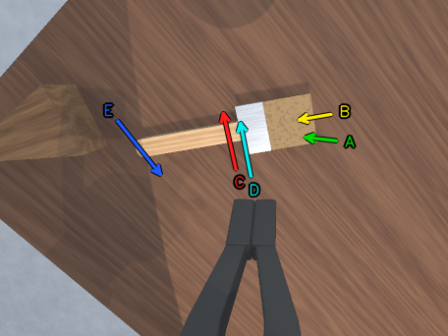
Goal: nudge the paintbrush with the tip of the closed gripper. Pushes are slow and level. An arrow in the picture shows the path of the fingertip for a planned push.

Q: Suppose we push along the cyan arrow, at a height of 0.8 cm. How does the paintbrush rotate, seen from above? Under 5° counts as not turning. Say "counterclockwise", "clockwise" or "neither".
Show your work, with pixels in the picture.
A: The push goes from (250, 176) to (240, 123).
In the picture, it goes mostly up.
The center of mass is at (242, 129).
The push's line passes through the center of mass.
Pushing up, through the center of mass, slides it with almost no turn.
Answer: neither
